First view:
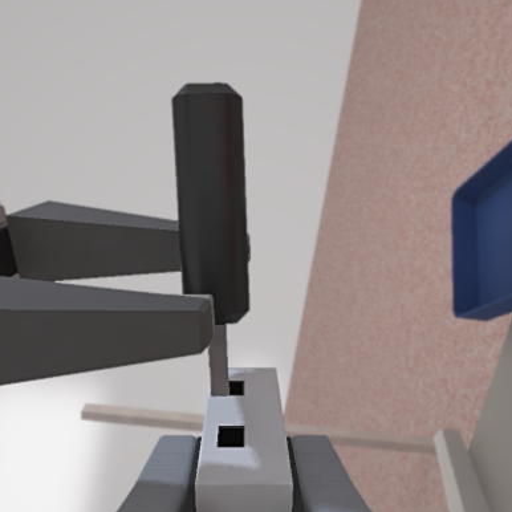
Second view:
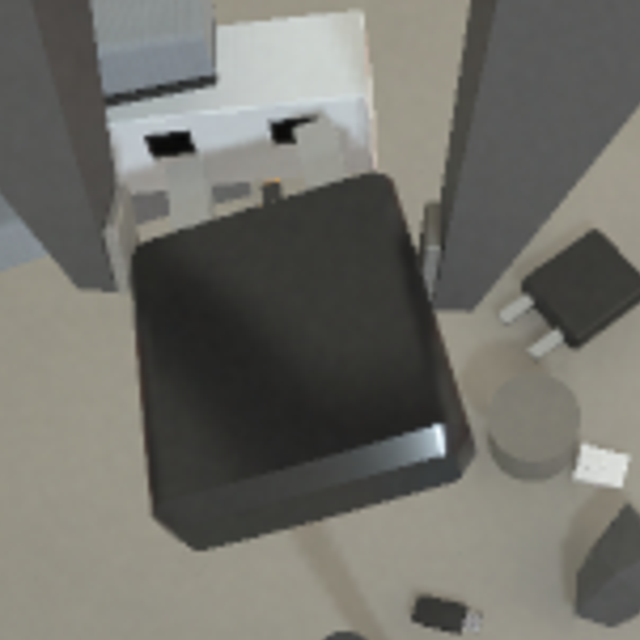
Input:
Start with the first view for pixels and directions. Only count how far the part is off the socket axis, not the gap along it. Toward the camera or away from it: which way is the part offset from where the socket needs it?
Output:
Away
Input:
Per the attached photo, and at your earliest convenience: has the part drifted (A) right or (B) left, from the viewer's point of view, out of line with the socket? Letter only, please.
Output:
B
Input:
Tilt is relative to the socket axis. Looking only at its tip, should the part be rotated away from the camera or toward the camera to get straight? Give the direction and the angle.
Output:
Away from the camera, 10.1°
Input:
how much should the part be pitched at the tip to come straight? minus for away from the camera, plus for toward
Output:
-10.1°
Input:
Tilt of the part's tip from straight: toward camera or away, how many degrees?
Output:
Toward, 10.1°
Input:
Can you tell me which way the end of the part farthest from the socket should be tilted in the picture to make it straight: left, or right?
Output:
Right
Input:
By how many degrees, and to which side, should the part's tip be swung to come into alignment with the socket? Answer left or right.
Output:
1.6 degrees, left
